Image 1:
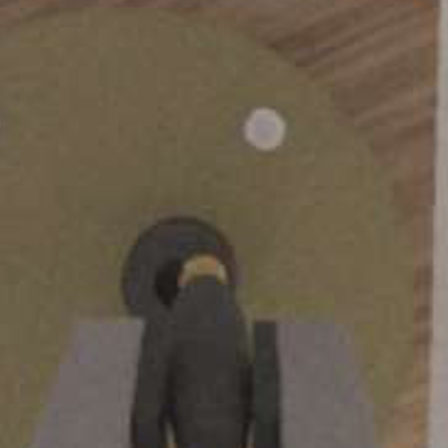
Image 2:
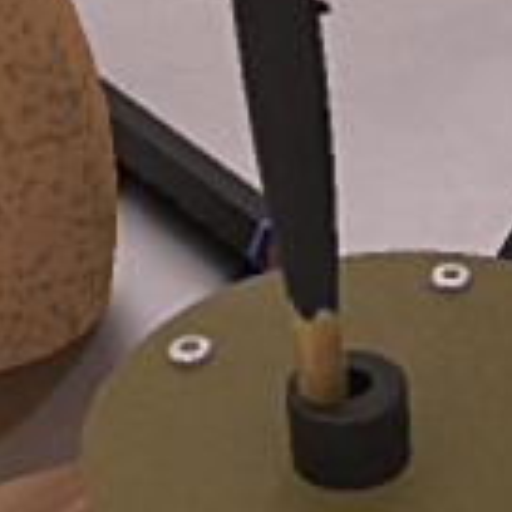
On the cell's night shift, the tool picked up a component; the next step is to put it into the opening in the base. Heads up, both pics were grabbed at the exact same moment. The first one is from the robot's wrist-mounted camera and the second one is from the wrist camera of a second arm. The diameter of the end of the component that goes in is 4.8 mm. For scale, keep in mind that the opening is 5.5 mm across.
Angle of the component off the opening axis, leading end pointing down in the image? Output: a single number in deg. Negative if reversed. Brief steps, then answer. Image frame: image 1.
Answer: Leading end at [203, 277]
50 mm back along its center line: [209, 393]
If it were straight, that would be at [191, 368]
The difference has a component of 25.0 px down in the image
At about 12.68 px/mm, that's 25.0 / 12.68 = 2.0 mm
Its rear end leans asin(2.0 / 50) = 2° that way, so its leading end points up in the image
Answer: -2
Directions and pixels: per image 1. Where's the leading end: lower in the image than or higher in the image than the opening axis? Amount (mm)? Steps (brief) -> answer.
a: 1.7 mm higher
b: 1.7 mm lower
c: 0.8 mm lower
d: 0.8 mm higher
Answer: Leading end at [203, 277], opening at [178, 284]
Gap along the axis ≈ 0.3 mm
Pushed straight in, it lands at [203, 277]
Its miss has a component of 7.3 px up in the image
Scale that way ≈ 9.36 px/mm
Offset = 7.3 / 9.36 = 0.8 mm
Answer: d
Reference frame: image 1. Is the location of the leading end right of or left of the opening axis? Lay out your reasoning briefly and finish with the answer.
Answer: Leading end at [203, 277], opening at [178, 284]
Gap along the axis ≈ 0.3 mm
Pushed straight in, it lands at [203, 277]
Its miss has a component of 25.0 px right
Scale that way ≈ 9.34 px/mm
Offset = 25.0 / 9.34 = 2.7 mm
Answer: Right
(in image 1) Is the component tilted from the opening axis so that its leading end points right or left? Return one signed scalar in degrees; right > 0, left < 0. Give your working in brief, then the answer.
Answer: Leading end at [203, 277]
50 mm back along its center line: [209, 393]
If it were straight, that would be at [191, 368]
The difference has a component of 18.7 px right
At about 12.66 px/mm, that's 18.7 / 12.66 = 1.5 mm
Its rear end leans asin(1.5 / 50) = 2° that way, so its leading end points left
Answer: -2
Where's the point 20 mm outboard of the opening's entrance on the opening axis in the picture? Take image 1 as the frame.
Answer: [171, 315]
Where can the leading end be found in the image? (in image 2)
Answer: [325, 392]
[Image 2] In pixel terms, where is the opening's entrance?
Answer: [346, 383]
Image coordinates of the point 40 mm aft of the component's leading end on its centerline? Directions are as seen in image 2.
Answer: [278, 32]
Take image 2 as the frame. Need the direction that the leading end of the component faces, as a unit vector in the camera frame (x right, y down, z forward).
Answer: [0.04, 0.83, 0.56]
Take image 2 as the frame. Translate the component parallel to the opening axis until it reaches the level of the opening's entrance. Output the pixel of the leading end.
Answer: [325, 394]
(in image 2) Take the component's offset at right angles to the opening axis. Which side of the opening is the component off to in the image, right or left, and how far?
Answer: Left, 2.2 mm
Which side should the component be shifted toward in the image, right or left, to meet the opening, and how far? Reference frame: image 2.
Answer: Right, 2.2 mm
